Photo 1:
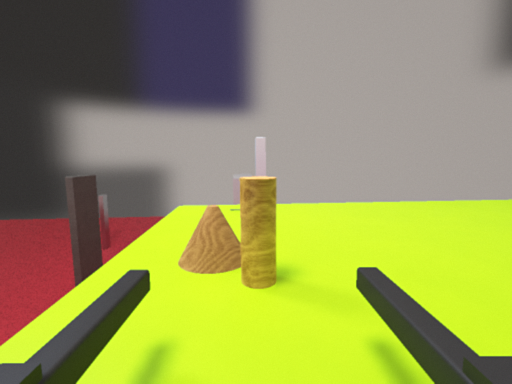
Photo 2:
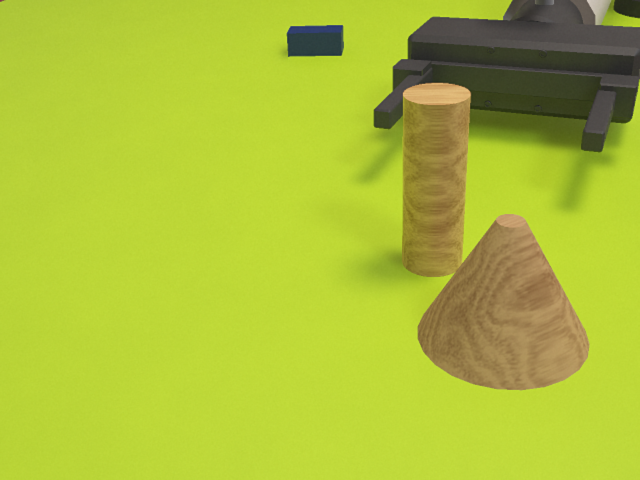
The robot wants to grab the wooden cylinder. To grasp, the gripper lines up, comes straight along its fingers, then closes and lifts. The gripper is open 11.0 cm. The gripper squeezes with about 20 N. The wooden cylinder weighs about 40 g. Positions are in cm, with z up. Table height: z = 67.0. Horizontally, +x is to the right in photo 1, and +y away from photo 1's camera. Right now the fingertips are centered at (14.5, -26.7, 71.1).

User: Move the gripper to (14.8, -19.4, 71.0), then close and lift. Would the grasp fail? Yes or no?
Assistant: Yes

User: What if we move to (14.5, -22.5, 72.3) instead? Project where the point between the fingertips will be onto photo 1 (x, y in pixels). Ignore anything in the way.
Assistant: (254, 235)

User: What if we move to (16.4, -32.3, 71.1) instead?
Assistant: (312, 357)
